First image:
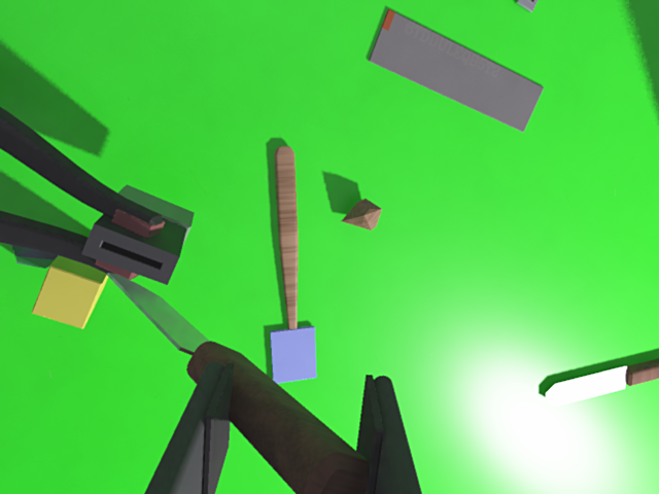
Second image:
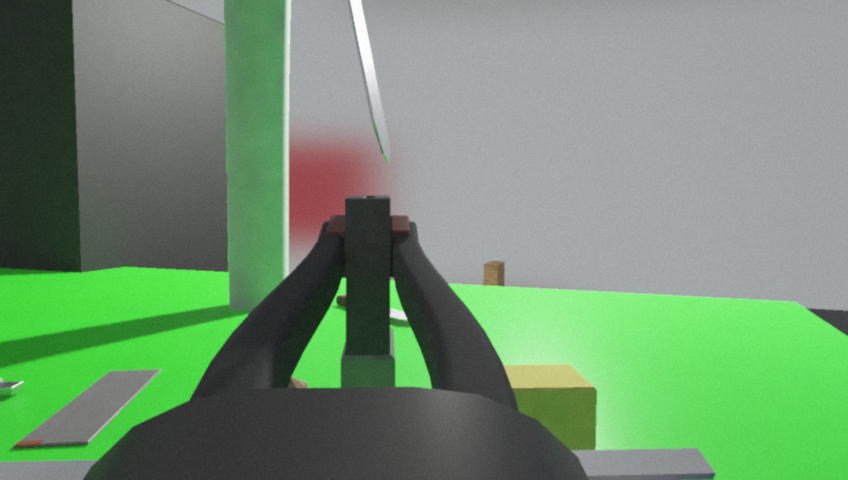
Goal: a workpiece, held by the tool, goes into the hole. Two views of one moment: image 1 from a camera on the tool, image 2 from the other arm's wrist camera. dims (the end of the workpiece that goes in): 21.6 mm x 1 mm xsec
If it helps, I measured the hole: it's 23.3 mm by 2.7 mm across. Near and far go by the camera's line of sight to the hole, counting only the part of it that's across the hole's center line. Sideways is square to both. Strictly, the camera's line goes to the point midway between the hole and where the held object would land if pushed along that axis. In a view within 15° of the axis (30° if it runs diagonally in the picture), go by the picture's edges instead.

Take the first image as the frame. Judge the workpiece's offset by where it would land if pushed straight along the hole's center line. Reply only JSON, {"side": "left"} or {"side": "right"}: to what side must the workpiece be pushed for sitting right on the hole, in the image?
{"side": "left"}
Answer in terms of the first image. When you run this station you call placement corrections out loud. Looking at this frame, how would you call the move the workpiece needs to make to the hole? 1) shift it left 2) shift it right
1
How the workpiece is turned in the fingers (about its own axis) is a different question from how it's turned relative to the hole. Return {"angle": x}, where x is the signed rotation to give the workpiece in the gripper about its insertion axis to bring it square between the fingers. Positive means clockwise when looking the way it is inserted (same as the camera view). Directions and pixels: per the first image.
{"angle": -31}
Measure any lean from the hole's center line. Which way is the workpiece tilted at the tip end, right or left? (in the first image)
Left
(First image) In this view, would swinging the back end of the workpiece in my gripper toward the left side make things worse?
No
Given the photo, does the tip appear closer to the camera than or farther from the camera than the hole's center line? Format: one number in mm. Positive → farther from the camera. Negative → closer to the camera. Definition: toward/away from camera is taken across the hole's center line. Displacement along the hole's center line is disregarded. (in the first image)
5.0
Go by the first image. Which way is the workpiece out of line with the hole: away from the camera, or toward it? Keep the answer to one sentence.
It is out of line away from the camera.
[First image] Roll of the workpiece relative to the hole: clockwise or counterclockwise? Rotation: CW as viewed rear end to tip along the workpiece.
Clockwise
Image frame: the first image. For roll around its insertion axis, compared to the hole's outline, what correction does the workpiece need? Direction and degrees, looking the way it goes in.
Counterclockwise 11°
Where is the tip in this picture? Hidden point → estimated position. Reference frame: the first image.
(128, 279)
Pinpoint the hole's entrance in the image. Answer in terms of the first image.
(131, 255)
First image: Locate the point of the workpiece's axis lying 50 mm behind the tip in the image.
(178, 327)
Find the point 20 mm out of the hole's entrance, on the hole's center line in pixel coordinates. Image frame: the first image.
(122, 272)
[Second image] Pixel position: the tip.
(386, 158)
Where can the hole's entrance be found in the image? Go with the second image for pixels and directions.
(369, 196)
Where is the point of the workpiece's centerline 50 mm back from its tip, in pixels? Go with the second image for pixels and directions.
(359, 25)
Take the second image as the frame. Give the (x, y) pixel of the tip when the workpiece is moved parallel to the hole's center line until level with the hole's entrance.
(385, 196)
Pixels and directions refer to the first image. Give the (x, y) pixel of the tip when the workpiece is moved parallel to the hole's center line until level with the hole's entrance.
(133, 269)
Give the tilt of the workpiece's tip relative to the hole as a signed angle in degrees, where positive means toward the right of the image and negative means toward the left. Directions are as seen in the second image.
+10°
